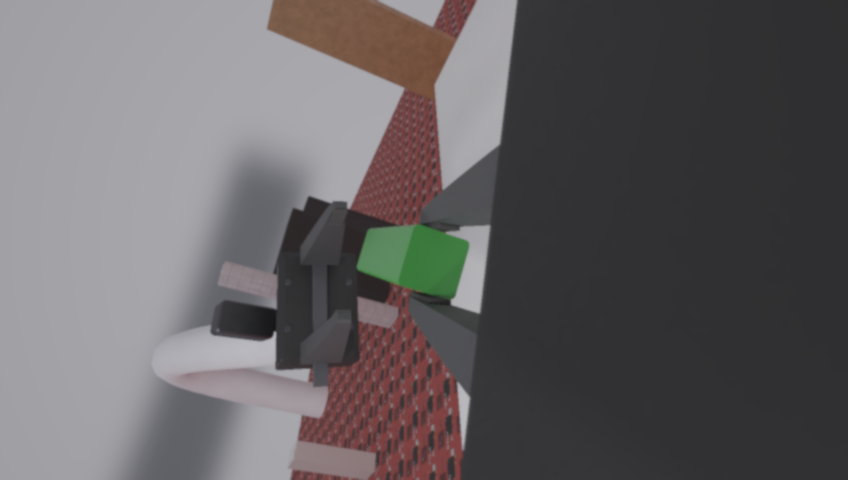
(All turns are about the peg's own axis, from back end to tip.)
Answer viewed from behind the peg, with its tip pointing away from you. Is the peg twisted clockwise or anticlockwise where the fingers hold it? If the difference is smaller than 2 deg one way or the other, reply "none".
Clockwise
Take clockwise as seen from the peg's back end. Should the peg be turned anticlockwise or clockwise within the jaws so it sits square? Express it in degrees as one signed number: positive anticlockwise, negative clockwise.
9
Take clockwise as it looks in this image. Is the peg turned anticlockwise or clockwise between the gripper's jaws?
Clockwise
